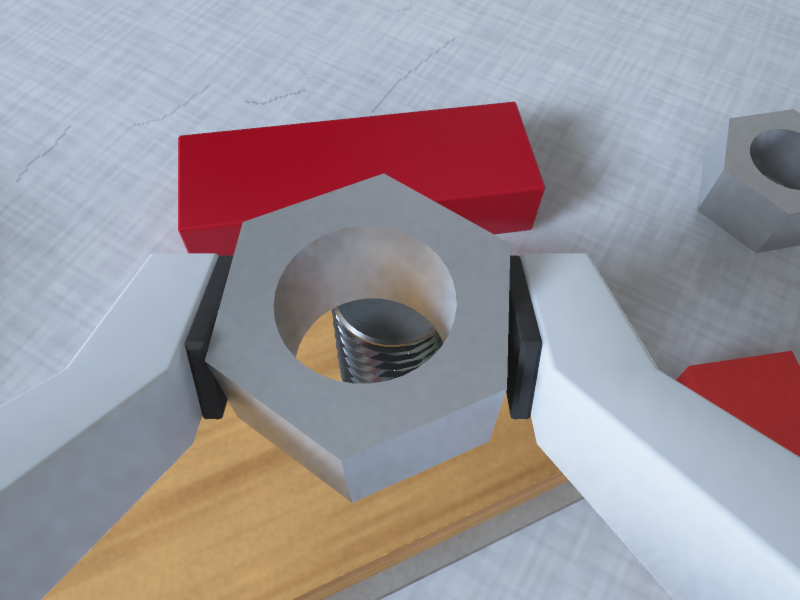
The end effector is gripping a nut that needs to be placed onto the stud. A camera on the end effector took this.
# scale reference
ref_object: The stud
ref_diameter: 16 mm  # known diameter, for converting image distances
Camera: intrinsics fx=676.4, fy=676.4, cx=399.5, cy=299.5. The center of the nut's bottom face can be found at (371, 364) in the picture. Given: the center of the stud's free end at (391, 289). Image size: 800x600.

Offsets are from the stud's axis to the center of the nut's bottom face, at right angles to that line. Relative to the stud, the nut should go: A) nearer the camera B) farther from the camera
B
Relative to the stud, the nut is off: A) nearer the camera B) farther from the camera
A
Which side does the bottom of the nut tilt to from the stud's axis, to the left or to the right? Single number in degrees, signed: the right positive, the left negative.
1
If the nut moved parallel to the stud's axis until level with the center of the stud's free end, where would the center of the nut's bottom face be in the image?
(372, 392)
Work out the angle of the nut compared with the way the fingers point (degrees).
67°
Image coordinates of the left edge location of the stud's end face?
(334, 289)
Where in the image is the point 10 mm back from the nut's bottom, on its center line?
(367, 318)
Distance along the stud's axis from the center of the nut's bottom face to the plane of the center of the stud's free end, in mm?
7.9 mm
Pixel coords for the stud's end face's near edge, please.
(392, 340)
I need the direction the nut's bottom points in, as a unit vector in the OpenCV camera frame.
[0.00, 0.51, 0.86]
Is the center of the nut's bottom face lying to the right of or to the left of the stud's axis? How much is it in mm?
Left, 2.4 mm
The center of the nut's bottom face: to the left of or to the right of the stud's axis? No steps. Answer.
Left
